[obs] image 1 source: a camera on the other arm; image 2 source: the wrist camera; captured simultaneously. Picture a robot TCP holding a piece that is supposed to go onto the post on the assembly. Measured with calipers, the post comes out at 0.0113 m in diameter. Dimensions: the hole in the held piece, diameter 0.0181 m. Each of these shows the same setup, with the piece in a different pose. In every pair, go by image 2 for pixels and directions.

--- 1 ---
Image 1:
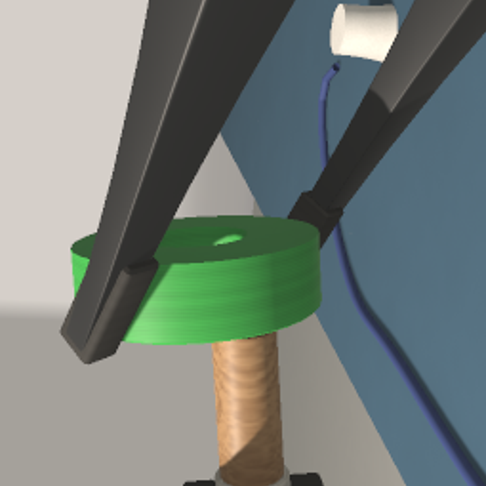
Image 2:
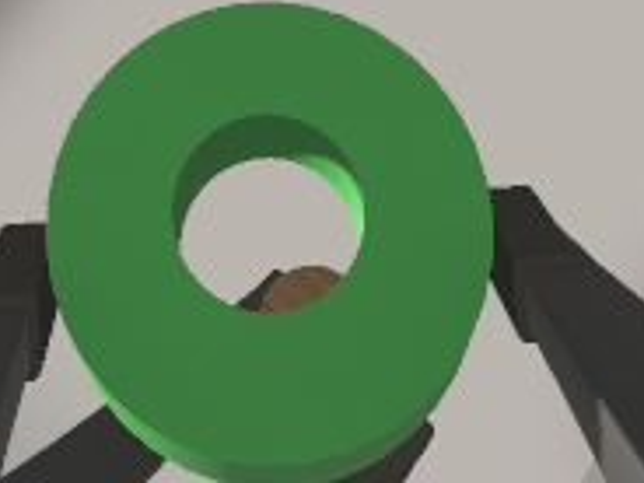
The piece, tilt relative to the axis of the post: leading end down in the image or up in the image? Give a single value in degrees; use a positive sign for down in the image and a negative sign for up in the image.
0
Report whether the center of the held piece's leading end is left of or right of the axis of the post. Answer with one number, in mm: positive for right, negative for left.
-4.3
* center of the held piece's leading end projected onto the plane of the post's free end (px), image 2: x=269, y=261
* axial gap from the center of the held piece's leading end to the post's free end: 4.3 mm

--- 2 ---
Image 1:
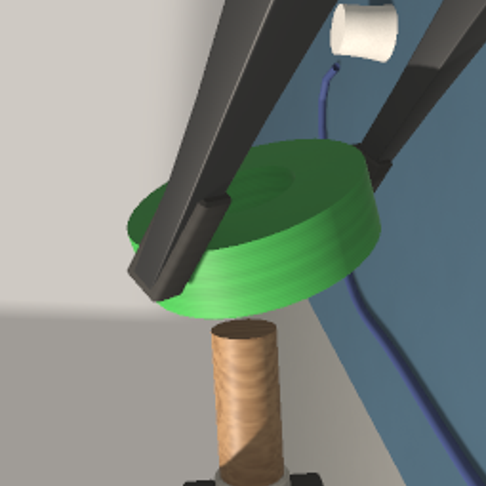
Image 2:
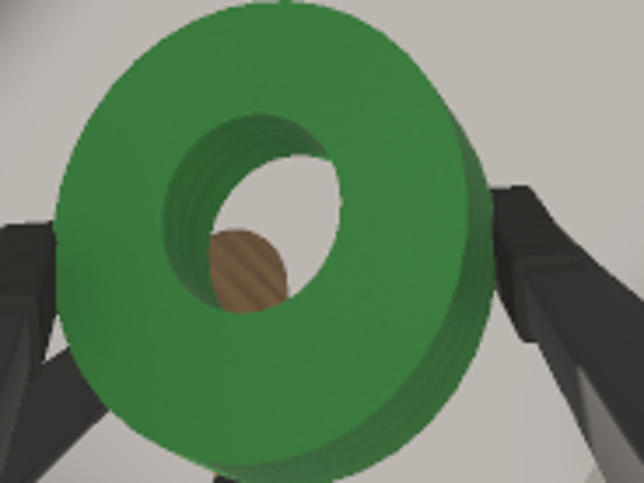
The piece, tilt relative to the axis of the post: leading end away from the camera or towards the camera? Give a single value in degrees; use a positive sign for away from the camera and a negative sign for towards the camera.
-1
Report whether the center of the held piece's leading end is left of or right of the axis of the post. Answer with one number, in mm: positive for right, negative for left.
6.1
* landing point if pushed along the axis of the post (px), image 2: x=291, y=283
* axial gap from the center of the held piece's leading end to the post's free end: 12.6 mm

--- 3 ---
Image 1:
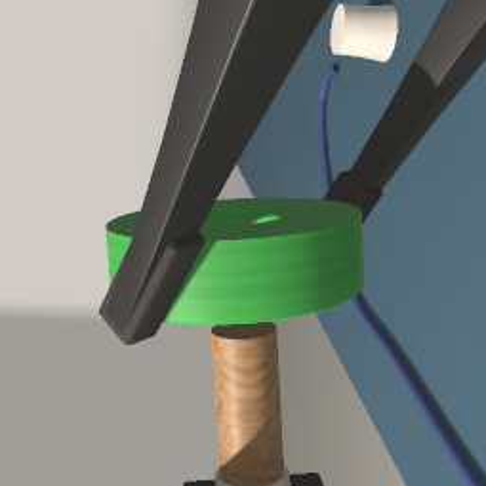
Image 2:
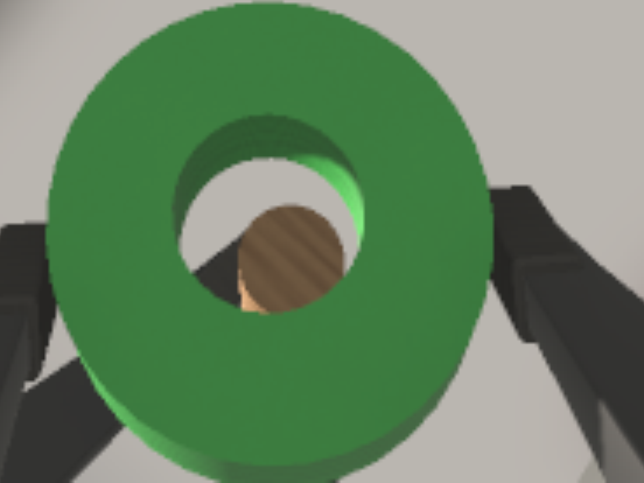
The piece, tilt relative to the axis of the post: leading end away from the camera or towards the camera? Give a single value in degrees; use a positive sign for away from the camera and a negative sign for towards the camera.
0
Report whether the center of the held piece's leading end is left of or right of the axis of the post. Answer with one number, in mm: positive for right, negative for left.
-2.2
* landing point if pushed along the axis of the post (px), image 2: x=270, y=272
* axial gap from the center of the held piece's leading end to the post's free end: 8.0 mm
